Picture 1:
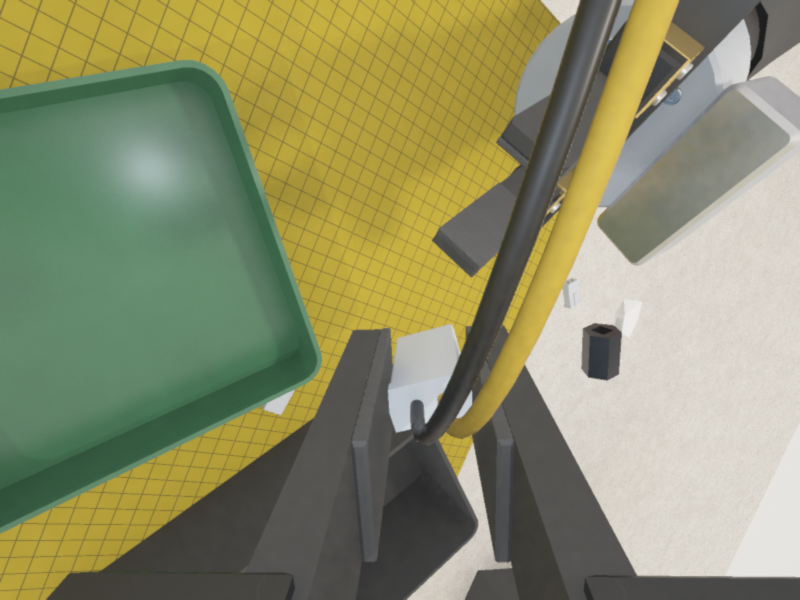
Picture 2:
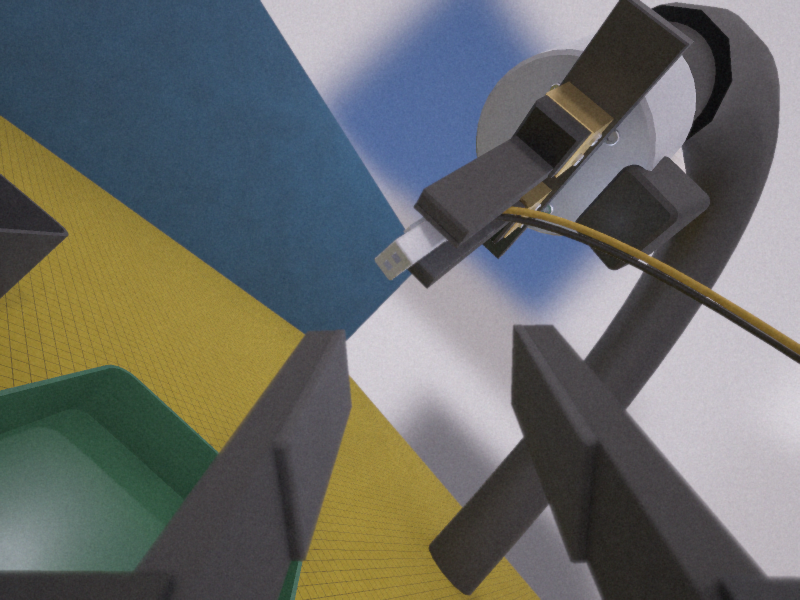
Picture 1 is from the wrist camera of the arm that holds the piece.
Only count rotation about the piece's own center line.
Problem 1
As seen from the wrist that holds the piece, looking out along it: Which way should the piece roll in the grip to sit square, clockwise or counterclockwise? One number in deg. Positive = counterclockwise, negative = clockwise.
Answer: -14.0
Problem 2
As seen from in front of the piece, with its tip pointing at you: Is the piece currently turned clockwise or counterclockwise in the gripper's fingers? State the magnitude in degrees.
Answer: 14.0° clockwise
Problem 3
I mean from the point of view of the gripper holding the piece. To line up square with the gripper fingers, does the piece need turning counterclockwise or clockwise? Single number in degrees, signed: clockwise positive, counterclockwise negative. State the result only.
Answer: 14.0
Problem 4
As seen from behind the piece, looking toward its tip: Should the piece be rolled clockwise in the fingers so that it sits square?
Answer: yes
